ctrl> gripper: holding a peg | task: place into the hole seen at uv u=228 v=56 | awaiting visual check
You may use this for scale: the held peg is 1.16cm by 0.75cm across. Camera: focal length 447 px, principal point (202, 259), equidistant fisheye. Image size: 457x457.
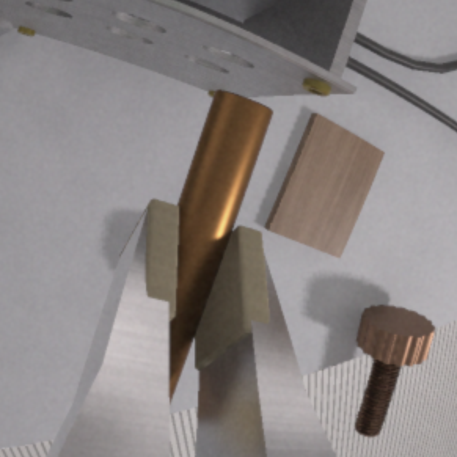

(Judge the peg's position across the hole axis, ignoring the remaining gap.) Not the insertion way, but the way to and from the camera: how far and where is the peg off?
11.1 mm too close to the camera
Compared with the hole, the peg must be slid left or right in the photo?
Left
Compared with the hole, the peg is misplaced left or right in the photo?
Right
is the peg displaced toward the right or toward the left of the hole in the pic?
toward the right
